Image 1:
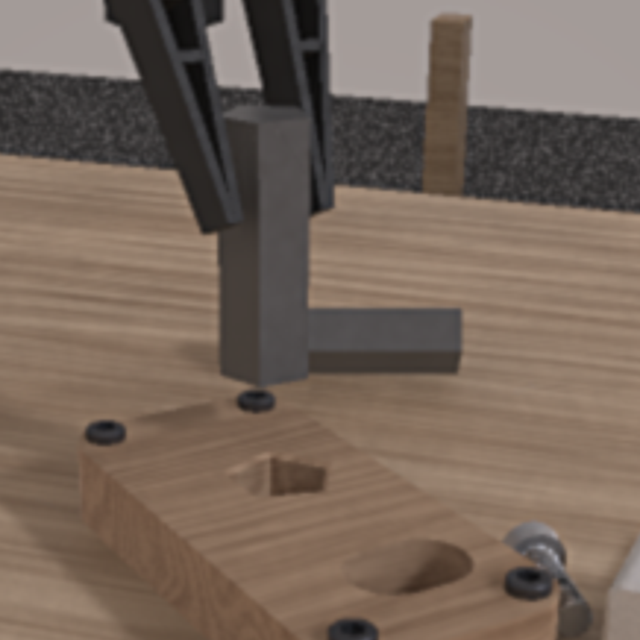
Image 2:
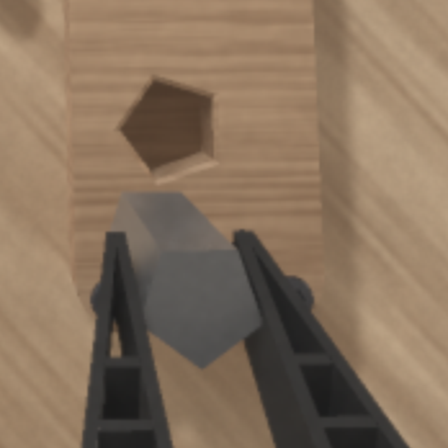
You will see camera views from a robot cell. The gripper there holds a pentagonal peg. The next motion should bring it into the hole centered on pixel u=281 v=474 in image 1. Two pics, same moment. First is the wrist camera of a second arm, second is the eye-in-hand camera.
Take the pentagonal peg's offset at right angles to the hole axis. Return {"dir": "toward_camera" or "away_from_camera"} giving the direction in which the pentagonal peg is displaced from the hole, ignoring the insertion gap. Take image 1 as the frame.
{"dir": "away_from_camera"}
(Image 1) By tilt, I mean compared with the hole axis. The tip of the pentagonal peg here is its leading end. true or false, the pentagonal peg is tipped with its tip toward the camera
true
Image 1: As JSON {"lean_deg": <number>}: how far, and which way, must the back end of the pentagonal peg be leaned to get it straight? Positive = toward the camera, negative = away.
{"lean_deg": 1.5}
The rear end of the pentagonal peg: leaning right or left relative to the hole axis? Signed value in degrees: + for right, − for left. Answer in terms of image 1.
-0.3
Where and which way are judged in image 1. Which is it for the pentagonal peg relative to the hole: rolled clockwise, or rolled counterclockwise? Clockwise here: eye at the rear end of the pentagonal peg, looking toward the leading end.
counterclockwise
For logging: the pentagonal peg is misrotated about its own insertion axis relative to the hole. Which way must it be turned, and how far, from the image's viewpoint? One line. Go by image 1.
clockwise 17.5 degrees
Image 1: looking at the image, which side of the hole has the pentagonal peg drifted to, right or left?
left
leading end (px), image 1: (265, 372)
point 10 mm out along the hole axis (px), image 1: (281, 415)
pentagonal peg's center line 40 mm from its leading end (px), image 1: (264, 123)
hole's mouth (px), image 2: (171, 129)
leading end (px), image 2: (151, 232)
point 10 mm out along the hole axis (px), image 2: (182, 135)
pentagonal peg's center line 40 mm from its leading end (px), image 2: (198, 300)
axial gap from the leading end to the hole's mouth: 11.3 mm
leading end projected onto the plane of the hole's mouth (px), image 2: (141, 220)
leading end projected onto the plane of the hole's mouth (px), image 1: (265, 436)
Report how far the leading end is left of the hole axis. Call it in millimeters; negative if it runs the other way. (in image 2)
5.0
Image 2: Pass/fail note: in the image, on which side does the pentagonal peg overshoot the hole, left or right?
Left
